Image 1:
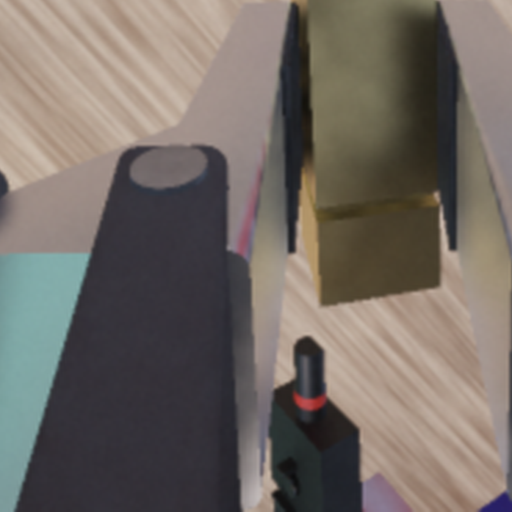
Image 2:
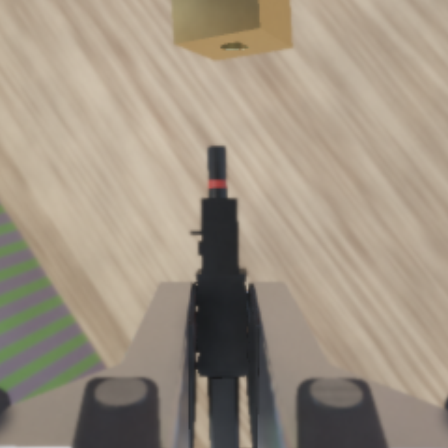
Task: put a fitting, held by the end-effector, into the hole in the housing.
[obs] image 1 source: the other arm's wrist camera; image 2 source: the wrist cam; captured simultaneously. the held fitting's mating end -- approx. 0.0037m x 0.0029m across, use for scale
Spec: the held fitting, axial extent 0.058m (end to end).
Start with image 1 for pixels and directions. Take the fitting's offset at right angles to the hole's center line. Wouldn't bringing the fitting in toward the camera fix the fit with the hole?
Yes

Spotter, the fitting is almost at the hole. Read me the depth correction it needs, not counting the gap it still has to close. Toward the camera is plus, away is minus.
+4.5 mm

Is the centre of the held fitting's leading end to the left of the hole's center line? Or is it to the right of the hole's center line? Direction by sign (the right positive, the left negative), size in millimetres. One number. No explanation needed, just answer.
-6.8

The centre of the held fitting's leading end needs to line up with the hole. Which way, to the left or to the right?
Right

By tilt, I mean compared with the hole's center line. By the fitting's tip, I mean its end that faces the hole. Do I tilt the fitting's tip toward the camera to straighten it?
Yes.

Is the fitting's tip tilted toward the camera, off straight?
No.

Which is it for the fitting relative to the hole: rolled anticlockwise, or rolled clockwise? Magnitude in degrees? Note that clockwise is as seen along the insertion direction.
Hard to tell from this view: somewhere between 46 deg clockwise and 18 deg clockwise. I'd look again from closer, or from another side.
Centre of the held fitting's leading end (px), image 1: (309, 345)
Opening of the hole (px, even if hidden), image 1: (367, 259)
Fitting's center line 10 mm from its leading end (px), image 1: (312, 427)
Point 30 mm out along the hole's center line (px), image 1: (376, 508)
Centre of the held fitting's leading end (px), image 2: (219, 146)
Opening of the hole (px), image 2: (235, 46)
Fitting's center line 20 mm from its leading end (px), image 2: (221, 279)
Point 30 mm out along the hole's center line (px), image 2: (246, 263)
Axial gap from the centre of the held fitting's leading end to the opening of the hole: 13.2 mm
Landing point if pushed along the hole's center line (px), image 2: (214, 60)
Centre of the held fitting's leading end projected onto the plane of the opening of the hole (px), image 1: (304, 238)

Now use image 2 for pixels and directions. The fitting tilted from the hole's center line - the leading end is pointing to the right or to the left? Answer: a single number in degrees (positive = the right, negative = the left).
2

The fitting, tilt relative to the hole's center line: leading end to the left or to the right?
Right
